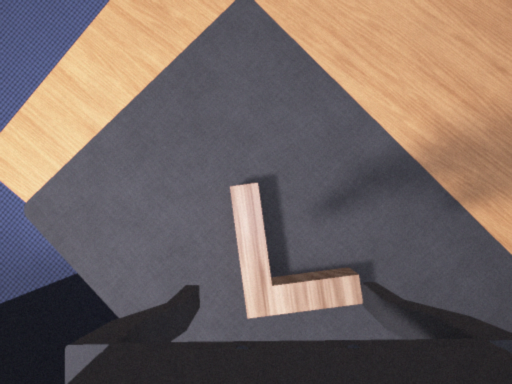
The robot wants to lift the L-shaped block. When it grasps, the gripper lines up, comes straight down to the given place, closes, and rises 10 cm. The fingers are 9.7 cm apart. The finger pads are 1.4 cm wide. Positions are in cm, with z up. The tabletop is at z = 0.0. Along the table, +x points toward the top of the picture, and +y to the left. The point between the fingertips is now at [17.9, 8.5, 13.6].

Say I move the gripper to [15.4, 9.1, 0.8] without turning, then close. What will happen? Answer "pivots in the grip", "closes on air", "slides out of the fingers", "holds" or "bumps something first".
bumps something first

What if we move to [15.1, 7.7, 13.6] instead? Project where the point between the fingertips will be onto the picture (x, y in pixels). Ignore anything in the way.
[295, 343]

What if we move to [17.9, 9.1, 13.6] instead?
[271, 295]

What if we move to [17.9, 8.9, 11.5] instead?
[273, 284]

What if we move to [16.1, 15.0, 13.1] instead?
[176, 320]
